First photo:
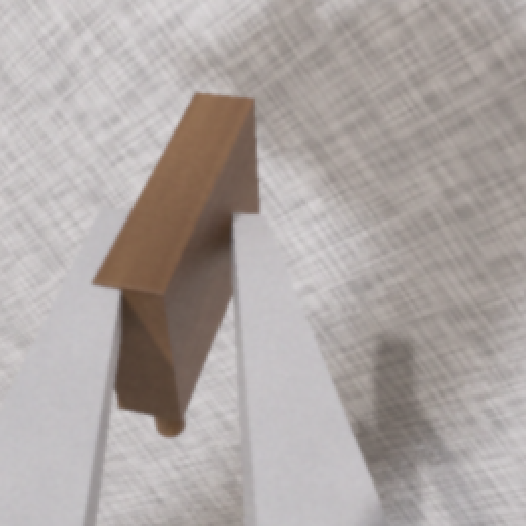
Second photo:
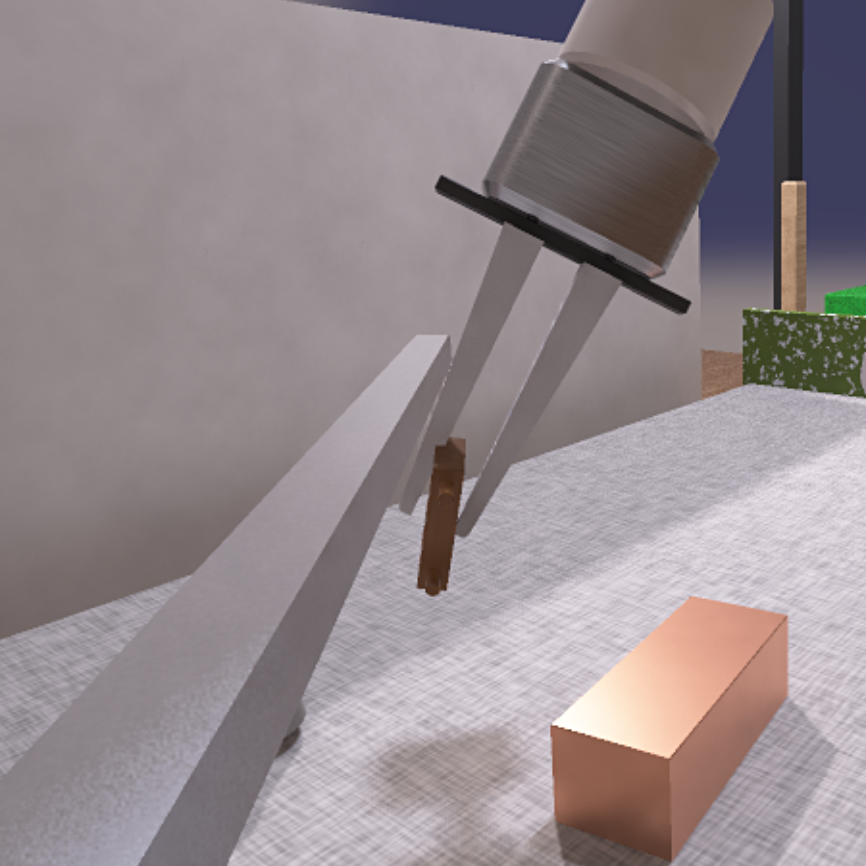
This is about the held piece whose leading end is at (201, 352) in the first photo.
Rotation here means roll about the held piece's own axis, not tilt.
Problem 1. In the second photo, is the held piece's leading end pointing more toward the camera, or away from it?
Toward
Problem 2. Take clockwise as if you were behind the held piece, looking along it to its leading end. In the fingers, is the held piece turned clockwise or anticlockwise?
Clockwise
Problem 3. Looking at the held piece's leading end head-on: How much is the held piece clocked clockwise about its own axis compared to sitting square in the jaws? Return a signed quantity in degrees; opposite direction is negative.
-17
